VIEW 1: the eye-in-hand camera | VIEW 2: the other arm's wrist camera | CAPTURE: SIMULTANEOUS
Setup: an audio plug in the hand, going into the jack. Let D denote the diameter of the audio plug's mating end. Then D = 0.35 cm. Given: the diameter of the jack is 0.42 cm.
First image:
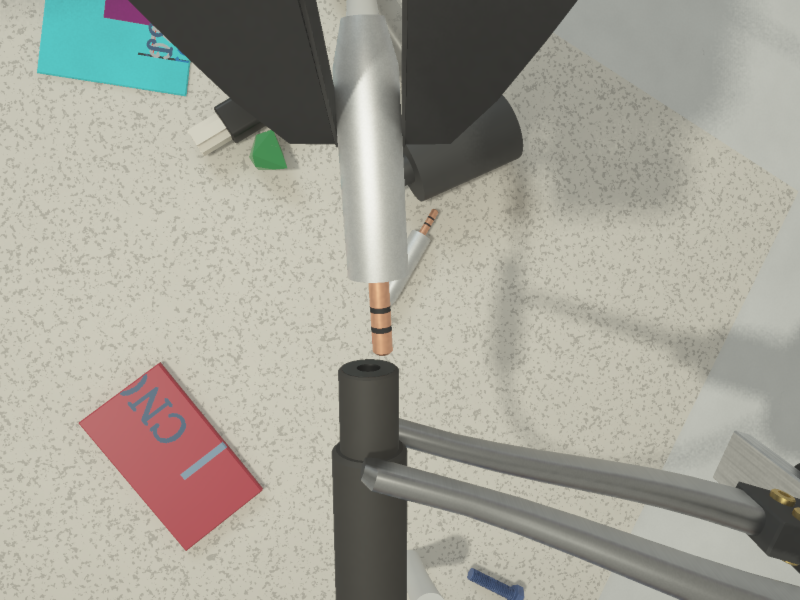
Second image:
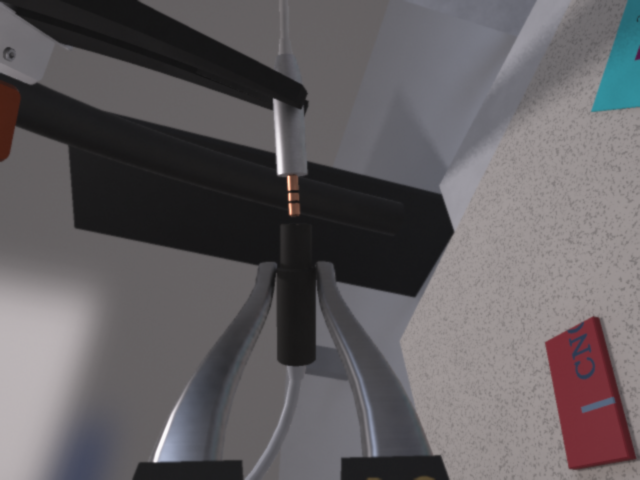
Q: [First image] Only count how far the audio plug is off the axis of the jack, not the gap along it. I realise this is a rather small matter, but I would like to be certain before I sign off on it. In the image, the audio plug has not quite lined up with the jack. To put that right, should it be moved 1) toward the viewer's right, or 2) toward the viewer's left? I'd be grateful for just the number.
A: 2
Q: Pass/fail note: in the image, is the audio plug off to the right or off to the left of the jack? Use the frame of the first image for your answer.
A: Off to the right
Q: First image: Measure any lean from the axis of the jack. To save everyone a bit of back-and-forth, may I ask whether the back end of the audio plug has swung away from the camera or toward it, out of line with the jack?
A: Toward
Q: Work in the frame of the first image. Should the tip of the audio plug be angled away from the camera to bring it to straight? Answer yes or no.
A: no
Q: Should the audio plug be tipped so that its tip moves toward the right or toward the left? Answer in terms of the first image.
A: Its tip should move toward the left.
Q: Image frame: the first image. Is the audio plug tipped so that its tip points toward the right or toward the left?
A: Its tip points toward the right.
